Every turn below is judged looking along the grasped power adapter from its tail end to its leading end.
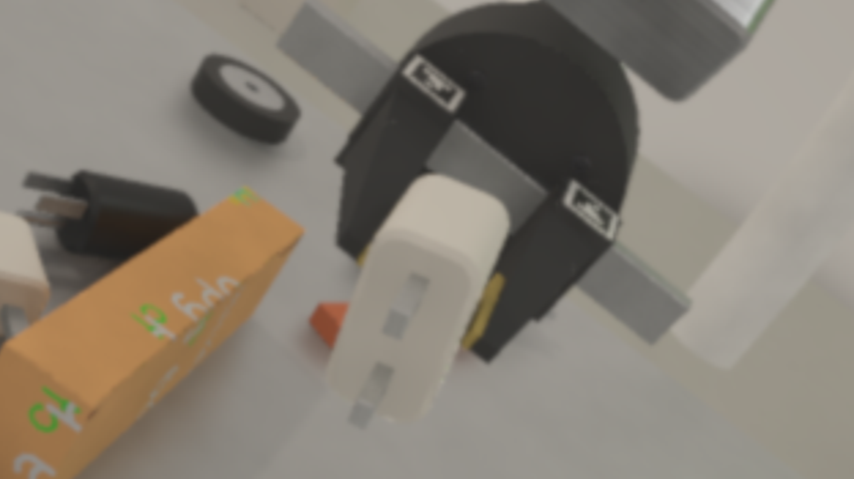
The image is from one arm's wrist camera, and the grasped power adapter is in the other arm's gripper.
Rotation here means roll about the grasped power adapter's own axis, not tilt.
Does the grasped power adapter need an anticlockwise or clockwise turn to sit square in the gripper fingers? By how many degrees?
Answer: anticlockwise, 17°
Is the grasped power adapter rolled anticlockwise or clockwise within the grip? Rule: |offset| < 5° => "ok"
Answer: clockwise
